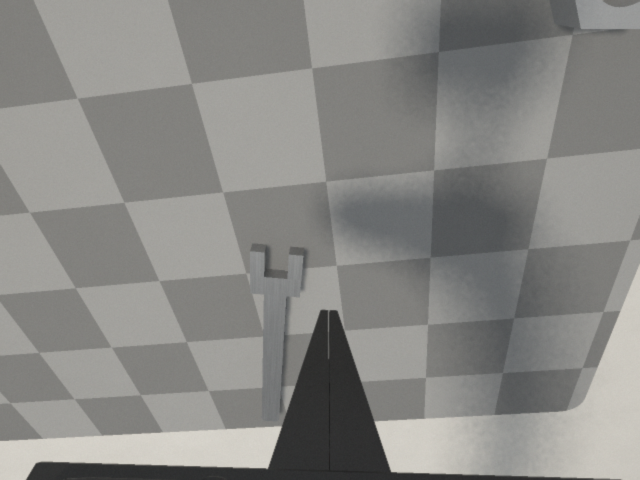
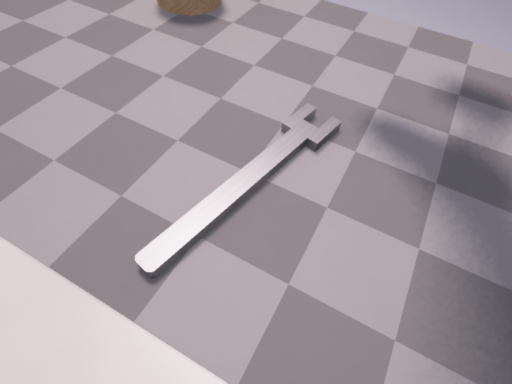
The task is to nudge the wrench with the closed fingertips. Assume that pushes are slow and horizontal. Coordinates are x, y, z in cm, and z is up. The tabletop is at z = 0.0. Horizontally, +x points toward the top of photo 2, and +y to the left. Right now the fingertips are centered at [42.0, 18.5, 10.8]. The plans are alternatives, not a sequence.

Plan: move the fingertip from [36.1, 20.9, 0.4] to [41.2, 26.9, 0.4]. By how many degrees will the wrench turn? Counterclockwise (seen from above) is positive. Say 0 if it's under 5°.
28

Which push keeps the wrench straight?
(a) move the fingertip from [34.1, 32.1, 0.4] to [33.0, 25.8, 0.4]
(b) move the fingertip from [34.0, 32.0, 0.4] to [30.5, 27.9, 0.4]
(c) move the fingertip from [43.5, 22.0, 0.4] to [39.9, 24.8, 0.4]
(c)

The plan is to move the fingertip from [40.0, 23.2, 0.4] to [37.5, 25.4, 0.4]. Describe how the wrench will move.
It slides along with almost no turn.

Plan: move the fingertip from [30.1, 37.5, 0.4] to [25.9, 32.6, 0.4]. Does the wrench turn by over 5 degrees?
Yes

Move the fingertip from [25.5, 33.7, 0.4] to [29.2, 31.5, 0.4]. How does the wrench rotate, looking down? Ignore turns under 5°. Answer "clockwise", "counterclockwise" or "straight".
straight

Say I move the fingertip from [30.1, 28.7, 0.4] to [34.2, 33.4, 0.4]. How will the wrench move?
It slides, and turns clockwise by about 35° (seen from above).

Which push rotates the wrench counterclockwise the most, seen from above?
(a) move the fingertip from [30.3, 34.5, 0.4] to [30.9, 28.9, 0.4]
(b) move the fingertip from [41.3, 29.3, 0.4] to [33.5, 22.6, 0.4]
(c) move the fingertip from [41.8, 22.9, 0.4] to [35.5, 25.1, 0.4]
(a)

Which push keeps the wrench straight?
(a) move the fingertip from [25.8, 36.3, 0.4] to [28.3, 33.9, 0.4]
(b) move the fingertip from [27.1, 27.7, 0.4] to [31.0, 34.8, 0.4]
(a)

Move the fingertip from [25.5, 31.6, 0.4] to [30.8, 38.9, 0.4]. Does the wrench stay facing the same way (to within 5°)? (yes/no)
no

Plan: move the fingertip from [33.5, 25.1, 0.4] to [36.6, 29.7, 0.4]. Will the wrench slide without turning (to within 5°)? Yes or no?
No
